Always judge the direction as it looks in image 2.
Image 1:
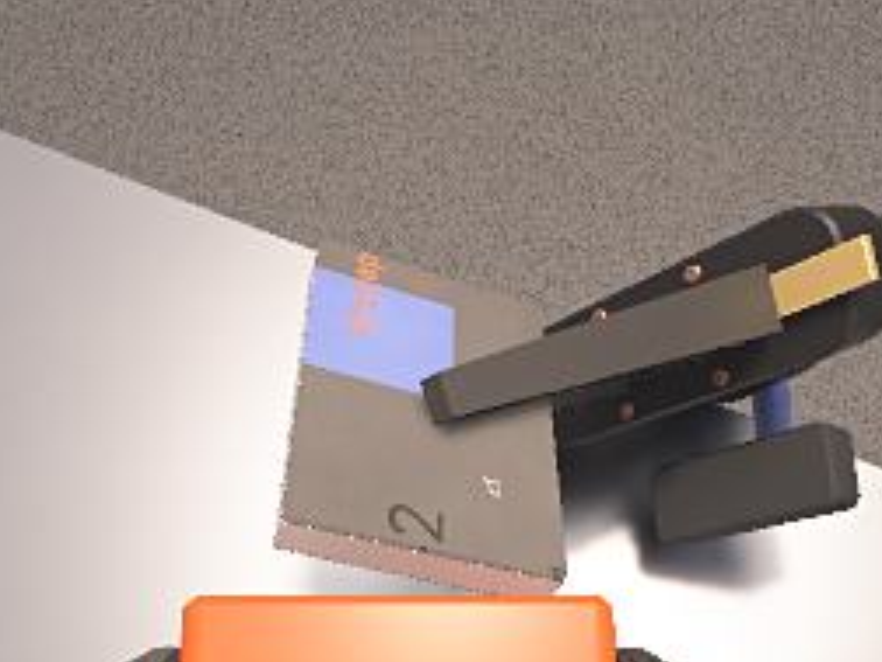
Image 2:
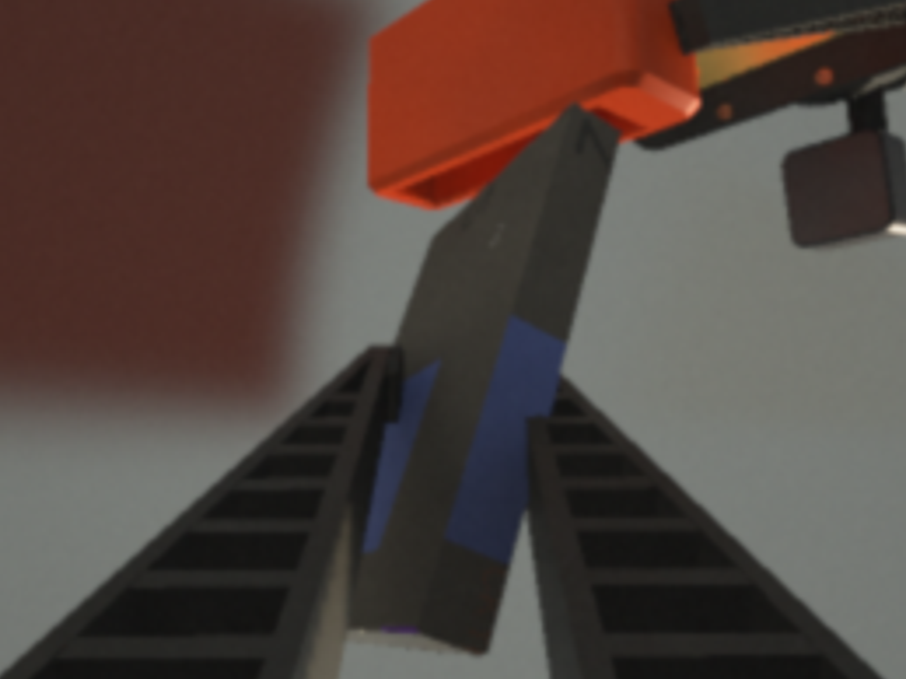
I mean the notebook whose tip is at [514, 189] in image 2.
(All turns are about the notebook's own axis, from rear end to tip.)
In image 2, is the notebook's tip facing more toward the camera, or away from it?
Away
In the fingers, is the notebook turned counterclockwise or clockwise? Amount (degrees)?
Clockwise, 27 deg
